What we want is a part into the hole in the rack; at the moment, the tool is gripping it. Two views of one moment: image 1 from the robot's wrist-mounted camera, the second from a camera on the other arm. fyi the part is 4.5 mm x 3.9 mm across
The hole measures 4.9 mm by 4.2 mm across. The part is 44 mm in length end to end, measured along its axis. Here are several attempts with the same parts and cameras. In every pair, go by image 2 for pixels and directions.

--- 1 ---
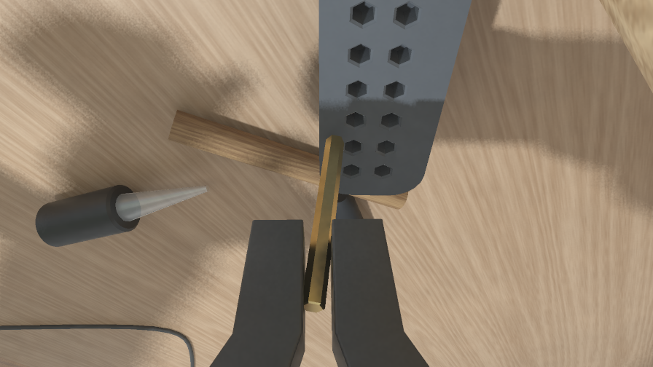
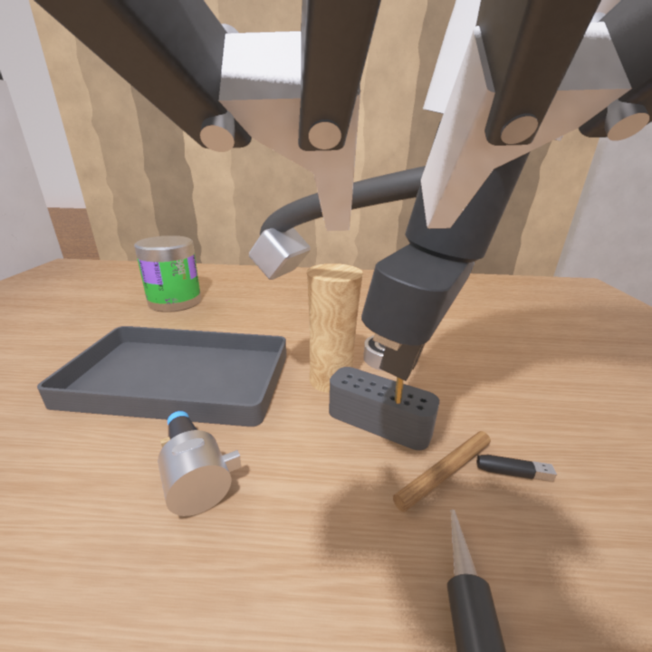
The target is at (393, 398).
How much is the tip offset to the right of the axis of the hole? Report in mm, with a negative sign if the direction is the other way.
3.3
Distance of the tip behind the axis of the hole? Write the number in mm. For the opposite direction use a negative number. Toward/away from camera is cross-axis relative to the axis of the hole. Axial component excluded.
-5.6
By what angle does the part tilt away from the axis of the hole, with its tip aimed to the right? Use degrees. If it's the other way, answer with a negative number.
2.3
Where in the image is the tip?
(398, 401)
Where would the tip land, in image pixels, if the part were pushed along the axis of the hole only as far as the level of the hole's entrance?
(397, 404)

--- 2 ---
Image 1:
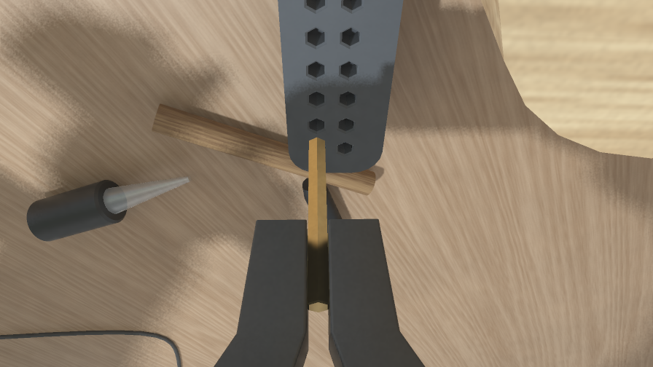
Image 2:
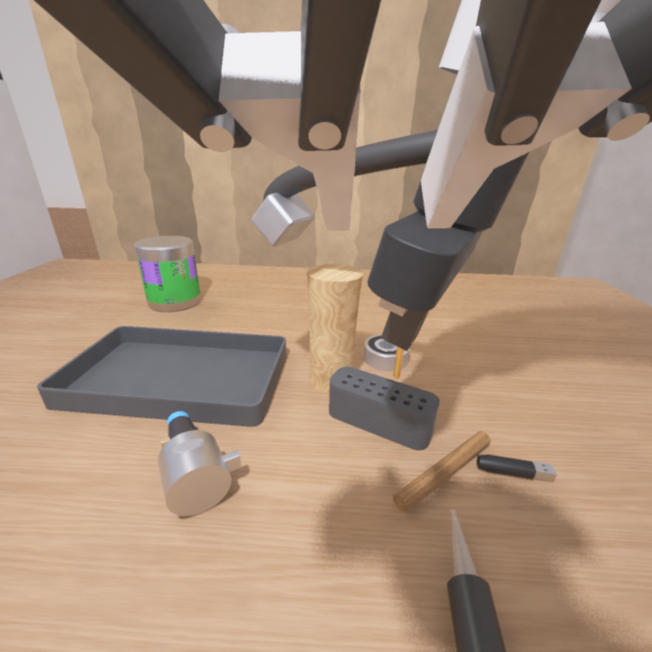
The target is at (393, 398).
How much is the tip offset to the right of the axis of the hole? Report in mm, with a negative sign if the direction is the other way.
0.0
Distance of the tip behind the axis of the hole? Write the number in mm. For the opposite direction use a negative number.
0.0
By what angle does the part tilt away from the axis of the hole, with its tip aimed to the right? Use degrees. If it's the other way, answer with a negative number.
0.0
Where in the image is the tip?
(396, 377)
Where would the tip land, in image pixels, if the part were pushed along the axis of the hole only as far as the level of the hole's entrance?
(393, 398)

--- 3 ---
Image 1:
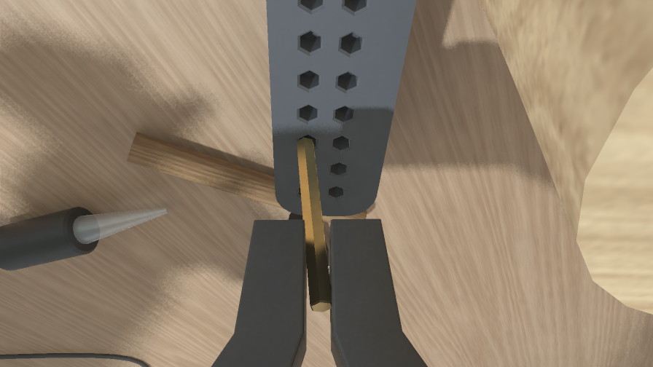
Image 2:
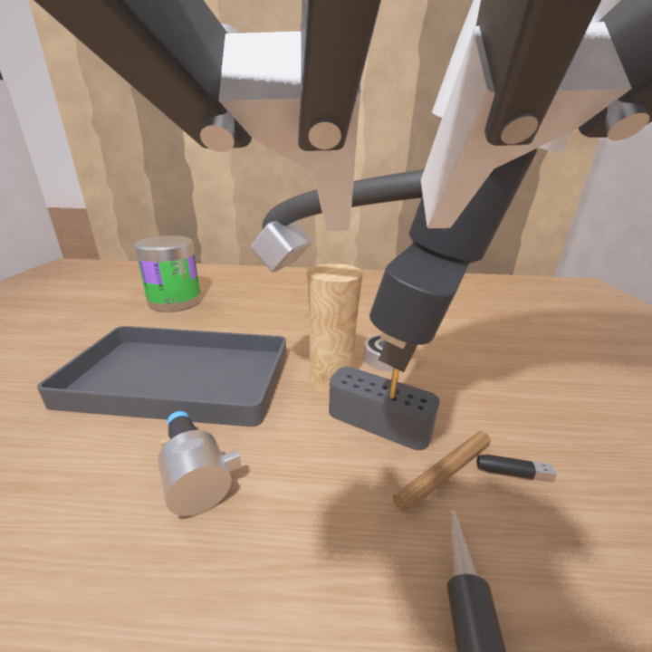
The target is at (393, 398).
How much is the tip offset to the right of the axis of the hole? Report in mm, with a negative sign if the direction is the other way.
-1.1
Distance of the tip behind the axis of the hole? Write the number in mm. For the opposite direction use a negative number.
-0.3
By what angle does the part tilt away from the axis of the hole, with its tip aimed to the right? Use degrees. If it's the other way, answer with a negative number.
-1.2
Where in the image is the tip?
(391, 397)
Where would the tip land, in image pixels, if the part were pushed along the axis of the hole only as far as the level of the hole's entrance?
(391, 398)

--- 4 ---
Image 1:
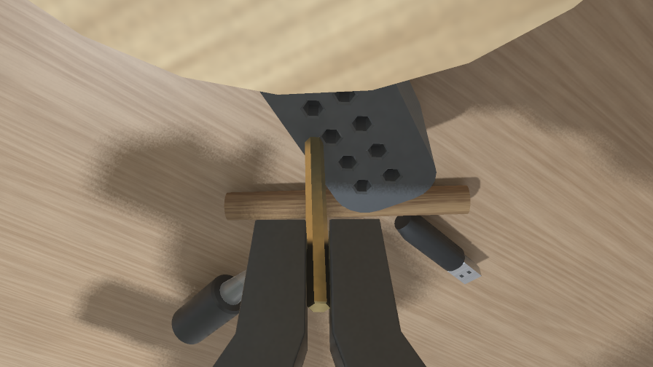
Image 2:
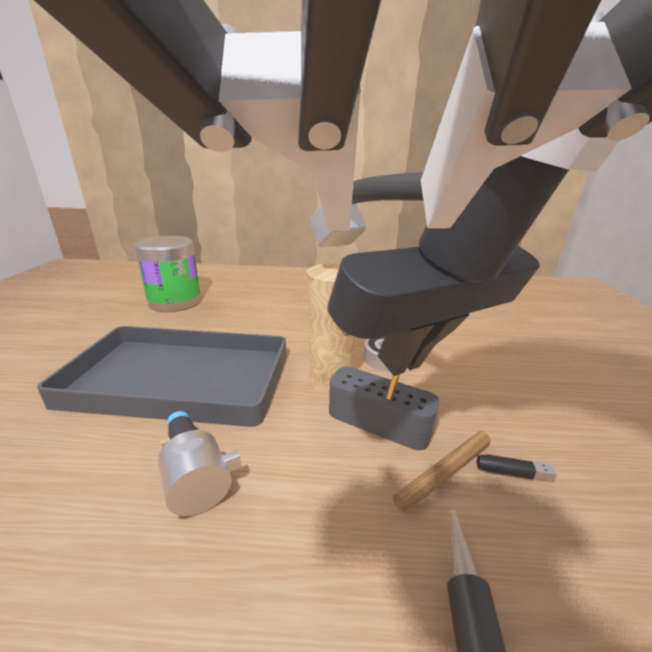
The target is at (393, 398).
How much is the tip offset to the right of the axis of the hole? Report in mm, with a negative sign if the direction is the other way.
-2.8
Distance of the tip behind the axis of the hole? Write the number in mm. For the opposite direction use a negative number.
-3.1
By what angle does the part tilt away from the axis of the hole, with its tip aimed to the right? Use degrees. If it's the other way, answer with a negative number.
-7.4
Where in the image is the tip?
(389, 398)
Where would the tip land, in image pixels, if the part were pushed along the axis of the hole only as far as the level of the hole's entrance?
(389, 400)

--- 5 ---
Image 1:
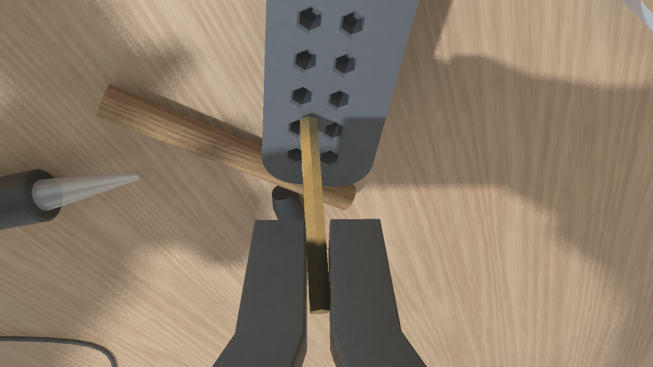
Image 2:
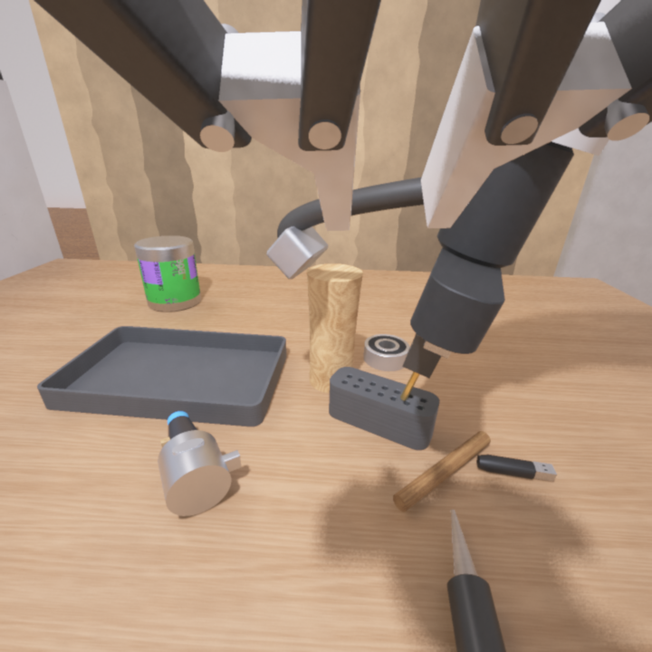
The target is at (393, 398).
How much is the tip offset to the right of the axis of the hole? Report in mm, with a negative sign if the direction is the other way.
6.4
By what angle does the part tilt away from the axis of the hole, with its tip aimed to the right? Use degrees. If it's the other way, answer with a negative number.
-15.0
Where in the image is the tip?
(403, 398)
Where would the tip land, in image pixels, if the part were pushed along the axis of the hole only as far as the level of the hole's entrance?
(402, 399)

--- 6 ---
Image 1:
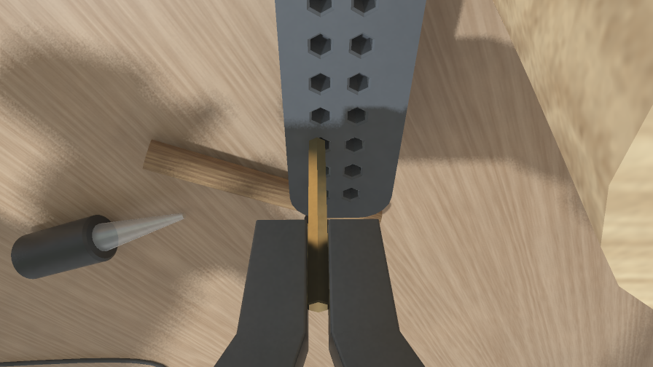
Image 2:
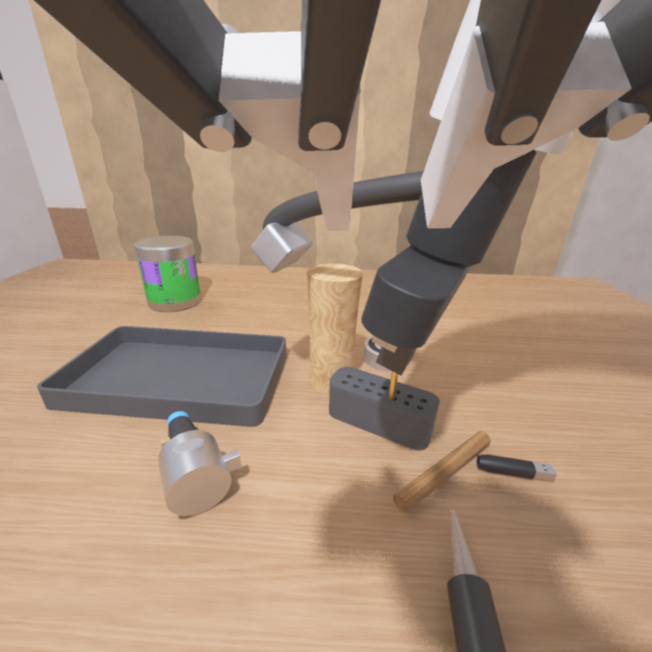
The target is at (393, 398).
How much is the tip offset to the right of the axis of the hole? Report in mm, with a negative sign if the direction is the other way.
-1.3
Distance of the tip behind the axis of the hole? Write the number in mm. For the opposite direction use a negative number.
-0.6
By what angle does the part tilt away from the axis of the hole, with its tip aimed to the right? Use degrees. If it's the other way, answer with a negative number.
0.0
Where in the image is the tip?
(391, 398)
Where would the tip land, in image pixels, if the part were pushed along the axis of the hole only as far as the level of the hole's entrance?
(391, 398)
